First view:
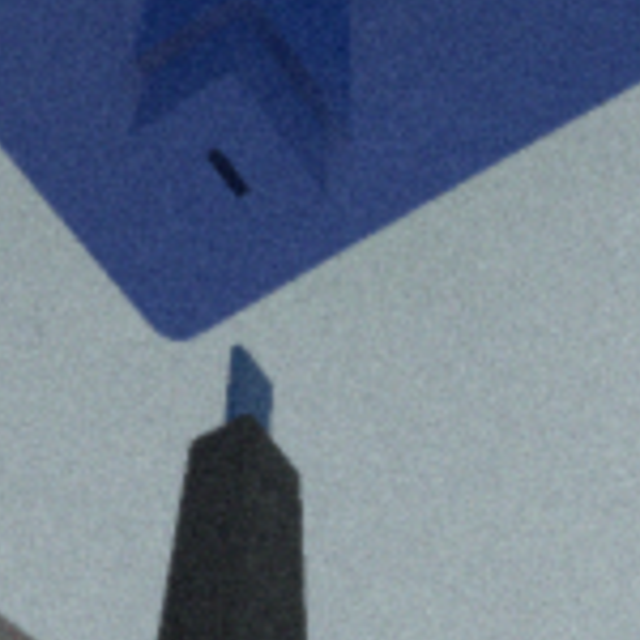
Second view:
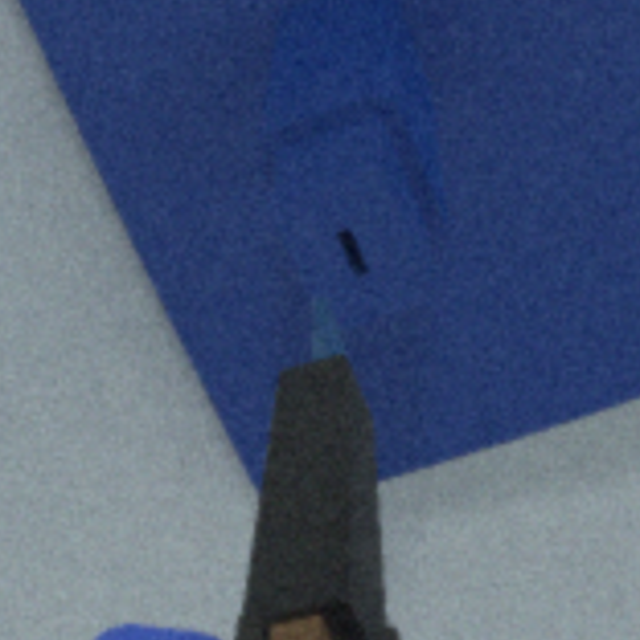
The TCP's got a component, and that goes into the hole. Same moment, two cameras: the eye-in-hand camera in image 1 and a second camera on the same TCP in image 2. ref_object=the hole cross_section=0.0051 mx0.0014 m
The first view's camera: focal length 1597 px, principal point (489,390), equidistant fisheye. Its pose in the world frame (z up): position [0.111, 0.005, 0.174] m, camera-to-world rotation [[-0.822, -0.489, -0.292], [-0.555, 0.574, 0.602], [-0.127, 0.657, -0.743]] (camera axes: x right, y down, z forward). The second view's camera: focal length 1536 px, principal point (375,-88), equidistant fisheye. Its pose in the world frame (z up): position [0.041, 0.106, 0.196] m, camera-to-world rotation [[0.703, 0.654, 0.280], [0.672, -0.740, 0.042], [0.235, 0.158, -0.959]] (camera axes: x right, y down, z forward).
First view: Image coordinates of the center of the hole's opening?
(228,173)
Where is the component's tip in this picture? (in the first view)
(252,366)
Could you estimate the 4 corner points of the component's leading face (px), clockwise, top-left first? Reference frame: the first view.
(229,346), (240,341), (274,385), (263,390)
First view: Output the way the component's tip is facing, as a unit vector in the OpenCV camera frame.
[-0.08, -0.56, 0.82]
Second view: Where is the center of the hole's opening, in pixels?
(352,253)
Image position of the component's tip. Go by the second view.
(329,319)
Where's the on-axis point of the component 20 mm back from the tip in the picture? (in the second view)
(323,464)
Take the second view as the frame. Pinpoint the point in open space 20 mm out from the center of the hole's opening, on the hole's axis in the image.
(351,363)
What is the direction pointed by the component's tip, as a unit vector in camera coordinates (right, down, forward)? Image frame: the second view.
[-0.01, -0.25, 0.97]
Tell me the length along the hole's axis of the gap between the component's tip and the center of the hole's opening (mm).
22.1
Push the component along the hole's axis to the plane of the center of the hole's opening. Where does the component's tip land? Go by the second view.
(334,201)
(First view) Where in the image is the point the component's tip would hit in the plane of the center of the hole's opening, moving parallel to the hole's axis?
(263,224)
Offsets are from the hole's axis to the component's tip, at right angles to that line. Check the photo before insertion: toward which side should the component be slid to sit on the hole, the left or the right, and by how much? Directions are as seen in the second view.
The right, 1.8 mm
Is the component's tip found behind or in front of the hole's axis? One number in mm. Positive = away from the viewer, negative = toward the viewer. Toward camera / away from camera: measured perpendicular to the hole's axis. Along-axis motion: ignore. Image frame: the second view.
-5.3
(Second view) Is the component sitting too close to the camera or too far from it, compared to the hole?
Too close
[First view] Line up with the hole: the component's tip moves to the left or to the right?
left
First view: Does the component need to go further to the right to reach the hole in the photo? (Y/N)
N
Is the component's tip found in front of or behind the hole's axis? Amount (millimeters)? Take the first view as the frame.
4.5 mm behind
